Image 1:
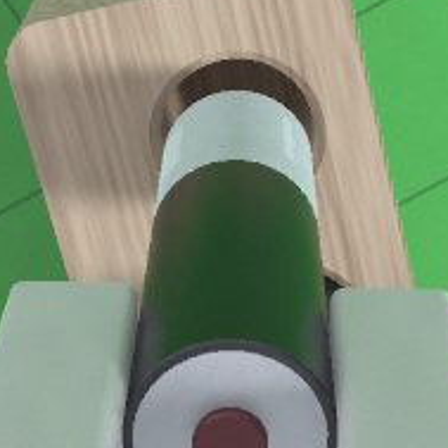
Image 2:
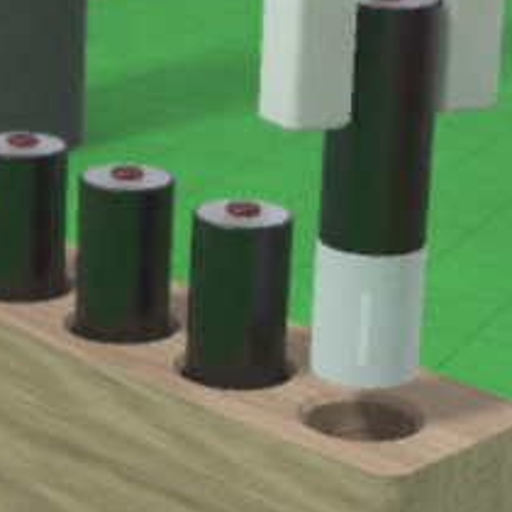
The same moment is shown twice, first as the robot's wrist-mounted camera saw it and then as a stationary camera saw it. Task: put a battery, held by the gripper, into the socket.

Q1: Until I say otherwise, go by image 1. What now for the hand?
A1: It's lined up and straight, so slide it straight in.
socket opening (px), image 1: (237, 135)
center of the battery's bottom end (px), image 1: (237, 160)
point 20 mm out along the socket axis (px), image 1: (234, 195)
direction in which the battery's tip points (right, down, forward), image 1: [-0.02, -0.32, 0.95]
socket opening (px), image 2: (361, 415)
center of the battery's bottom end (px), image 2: (363, 370)
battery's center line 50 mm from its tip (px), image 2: (381, 86)
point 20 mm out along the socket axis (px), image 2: (369, 306)
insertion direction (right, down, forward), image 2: [-0.05, 0.96, 0.27]
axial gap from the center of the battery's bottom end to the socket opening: 8.4 mm
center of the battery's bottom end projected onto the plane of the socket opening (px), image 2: (360, 415)
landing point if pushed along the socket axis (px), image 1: (238, 136)
